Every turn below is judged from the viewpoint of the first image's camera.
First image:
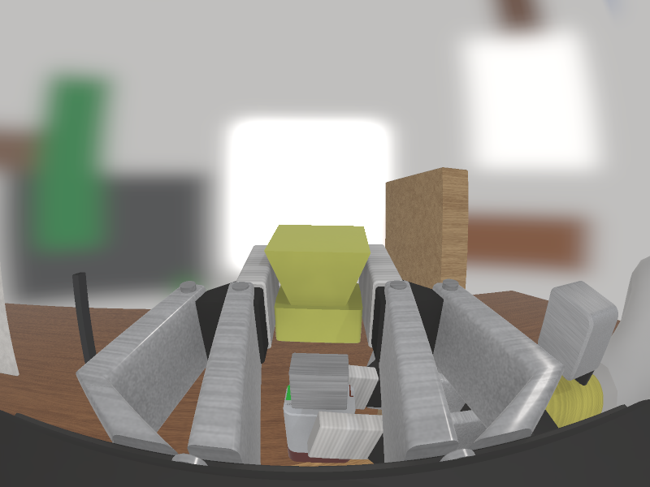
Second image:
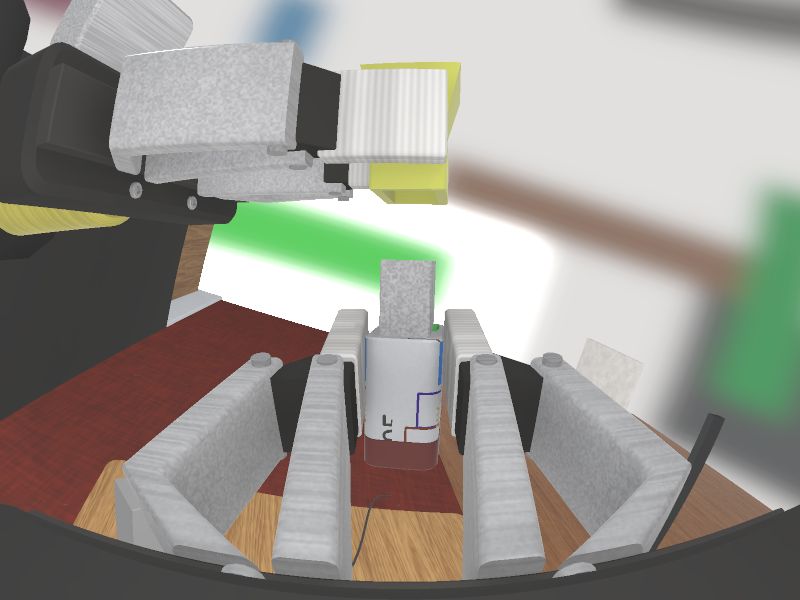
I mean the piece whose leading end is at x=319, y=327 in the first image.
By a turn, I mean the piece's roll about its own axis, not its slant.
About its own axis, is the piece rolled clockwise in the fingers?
yes
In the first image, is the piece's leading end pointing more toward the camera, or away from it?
away
